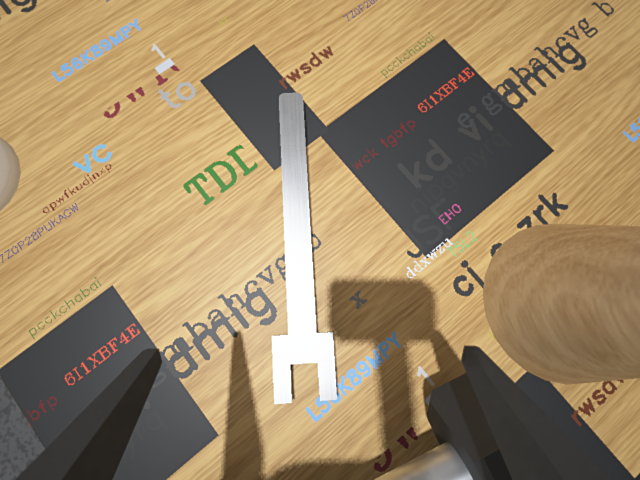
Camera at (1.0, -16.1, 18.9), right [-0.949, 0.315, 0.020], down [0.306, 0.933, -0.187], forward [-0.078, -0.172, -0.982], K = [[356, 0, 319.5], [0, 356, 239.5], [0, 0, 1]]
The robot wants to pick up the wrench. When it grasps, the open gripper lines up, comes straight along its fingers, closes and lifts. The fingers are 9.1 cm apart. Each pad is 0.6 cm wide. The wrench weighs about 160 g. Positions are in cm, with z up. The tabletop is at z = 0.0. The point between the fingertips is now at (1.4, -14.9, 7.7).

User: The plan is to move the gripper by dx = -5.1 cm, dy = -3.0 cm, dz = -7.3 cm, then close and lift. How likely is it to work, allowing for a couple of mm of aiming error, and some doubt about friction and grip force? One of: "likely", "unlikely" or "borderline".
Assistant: unlikely
